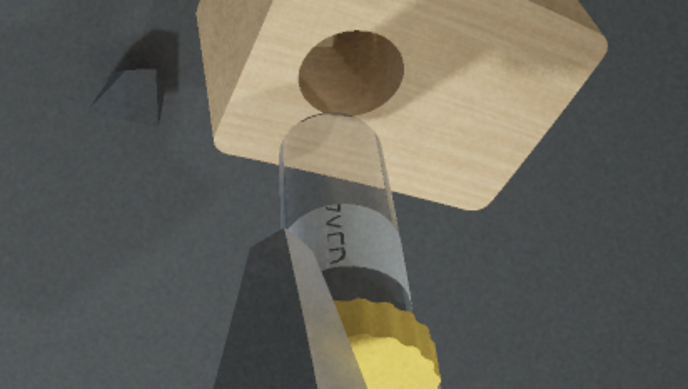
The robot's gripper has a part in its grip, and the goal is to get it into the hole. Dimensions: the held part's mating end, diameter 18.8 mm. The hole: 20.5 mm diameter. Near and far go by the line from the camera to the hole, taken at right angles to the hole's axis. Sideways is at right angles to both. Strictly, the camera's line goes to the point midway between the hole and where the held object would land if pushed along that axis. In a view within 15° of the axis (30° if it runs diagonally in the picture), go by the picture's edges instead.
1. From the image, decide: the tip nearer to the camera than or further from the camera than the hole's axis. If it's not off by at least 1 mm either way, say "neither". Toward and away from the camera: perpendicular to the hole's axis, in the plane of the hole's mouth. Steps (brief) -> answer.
Tip at [330, 153], hole at [351, 75]
Gap along the axis ≈ 13.7 mm
Pushed straight in, it lands at [317, 105]
Its miss has a component of 19.7 px further from the camera
Scale that way ≈ 4.04 px/mm
Offset = 19.7 / 4.04 = 4.9 mm
Answer: further

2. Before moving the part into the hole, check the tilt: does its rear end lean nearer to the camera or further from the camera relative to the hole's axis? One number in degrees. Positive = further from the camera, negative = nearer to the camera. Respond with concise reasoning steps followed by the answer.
Tip at [330, 153]
30 mm back along its center line: [342, 267]
If it were straight, that would be at [363, 285]
The difference has a component of 20.0 px nearer to the camera
At about 3.91 px/mm, that's 20.0 / 3.91 = 5.1 mm
Its rear end leans asin(5.1 / 30) = 10° that way, so its tip points further from the camera
Answer: -10

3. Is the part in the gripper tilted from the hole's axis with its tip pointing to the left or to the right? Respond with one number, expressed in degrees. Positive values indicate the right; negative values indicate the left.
+4

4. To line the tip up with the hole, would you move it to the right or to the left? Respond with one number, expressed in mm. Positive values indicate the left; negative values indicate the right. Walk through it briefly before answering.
Tip at [330, 153], hole at [351, 75]
Gap along the axis ≈ 13.7 mm
Pushed straight in, it lands at [317, 105]
Its miss has a component of 42.0 px to the left
Scale that way ≈ 5.2 px/mm
Offset = 42.0 / 5.2 = 8.1 mm
Answer: -8.1

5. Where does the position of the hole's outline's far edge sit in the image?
[363, 114]

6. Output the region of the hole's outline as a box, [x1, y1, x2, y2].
[298, 30, 403, 116]

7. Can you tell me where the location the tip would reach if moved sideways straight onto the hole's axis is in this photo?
[368, 122]

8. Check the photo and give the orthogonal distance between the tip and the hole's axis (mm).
9.4
